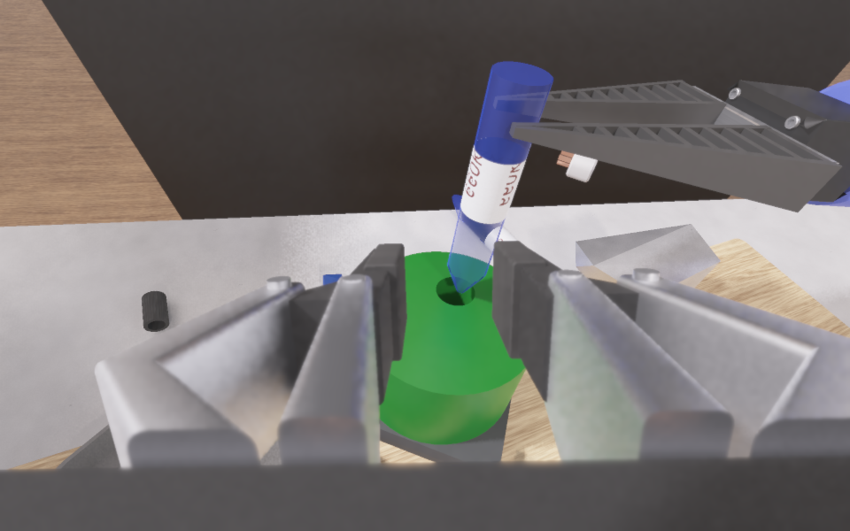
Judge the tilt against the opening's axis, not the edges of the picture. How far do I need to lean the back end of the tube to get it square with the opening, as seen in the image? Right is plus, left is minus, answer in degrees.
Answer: -2°
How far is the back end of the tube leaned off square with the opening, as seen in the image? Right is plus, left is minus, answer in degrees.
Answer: 2°
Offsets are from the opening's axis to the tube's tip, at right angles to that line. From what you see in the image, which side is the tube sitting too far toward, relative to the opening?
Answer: The right
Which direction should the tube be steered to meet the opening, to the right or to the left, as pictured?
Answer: It should be steered to the left.
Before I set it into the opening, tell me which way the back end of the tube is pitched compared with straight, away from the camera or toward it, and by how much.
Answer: Toward the camera by 4°
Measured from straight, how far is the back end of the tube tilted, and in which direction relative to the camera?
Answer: 4°, toward the camera
